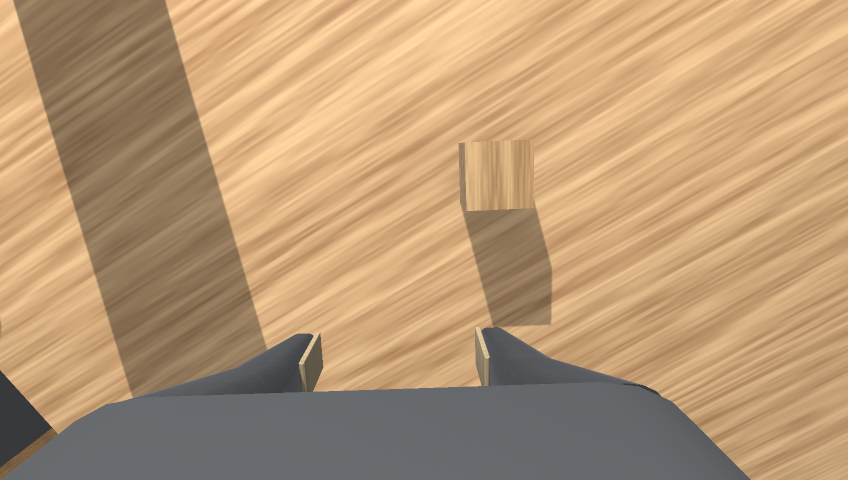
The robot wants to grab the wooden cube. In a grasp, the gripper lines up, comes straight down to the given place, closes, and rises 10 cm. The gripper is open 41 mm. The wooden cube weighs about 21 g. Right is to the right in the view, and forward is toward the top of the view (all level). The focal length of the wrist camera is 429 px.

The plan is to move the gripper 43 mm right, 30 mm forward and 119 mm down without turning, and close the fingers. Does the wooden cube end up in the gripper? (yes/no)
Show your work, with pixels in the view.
Open fingertips: (451, 192) and (529, 189)
Their height above the table: 13 mm
Way in: clear.
The fingers overlap it by 20 mm from their tips.
Width at the pads: 31 mm
Once gripped, the pads press on it head-on.
Weight: about 21 g
Center of mass: (493, 173), 9 mm horizontally from the middle of where it's gripped
The pads can hold that.
Answer: yes
